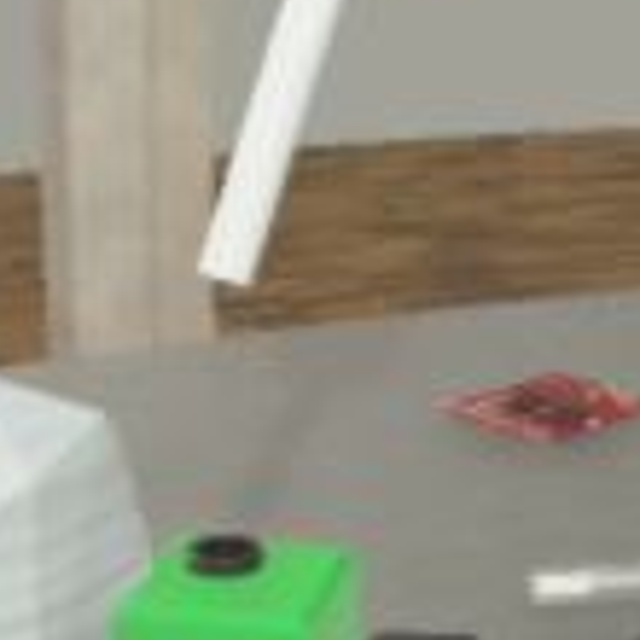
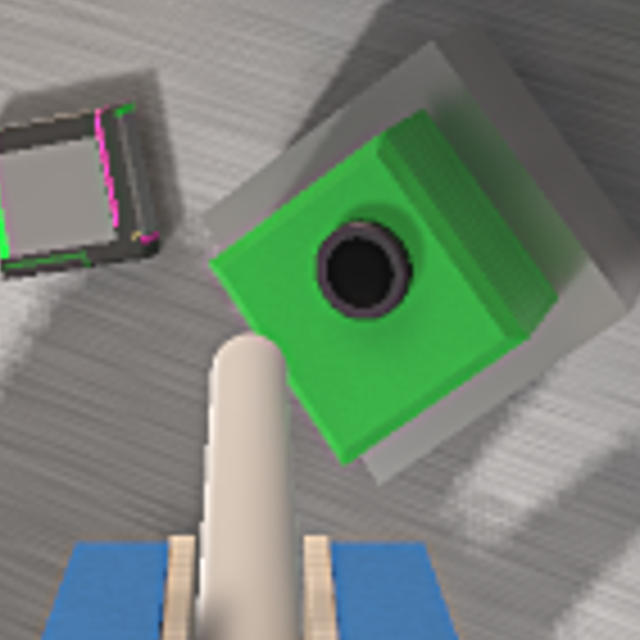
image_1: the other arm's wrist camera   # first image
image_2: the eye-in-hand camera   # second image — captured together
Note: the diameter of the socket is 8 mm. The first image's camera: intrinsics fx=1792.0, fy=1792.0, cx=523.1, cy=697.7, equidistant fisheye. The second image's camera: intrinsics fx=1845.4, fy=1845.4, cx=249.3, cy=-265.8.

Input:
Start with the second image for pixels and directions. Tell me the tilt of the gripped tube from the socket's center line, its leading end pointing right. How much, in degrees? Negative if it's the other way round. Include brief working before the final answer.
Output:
Leading end at (249, 371)
30 mm back along its center line: (249, 505)
If it were straight, that would be at (119, 480)
The difference has a component of 122.8 px right
At about 11.99 px/mm, that's 122.8 / 11.99 = 10.2 mm
Its back end leans asin(10.2 / 30) = 20° that way, so its leading end points left
Answer: -20
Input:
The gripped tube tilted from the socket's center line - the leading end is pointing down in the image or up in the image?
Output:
Up
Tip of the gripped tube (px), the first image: (224, 277)
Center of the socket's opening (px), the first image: (224, 547)
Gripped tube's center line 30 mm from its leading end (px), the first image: (294, 59)
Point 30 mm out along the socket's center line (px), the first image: (219, 337)
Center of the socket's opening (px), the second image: (359, 272)
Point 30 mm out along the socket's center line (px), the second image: (272, 343)
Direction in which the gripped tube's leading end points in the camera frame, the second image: [0.00, 0.00, 1.00]
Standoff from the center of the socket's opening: 38.2 mm
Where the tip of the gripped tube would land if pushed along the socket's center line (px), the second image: (365, 276)
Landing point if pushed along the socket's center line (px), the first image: (229, 547)
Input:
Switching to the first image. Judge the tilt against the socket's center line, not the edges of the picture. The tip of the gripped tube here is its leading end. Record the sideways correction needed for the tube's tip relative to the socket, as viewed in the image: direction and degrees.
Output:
Right, 18°
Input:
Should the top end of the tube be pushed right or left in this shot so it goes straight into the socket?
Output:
Left.
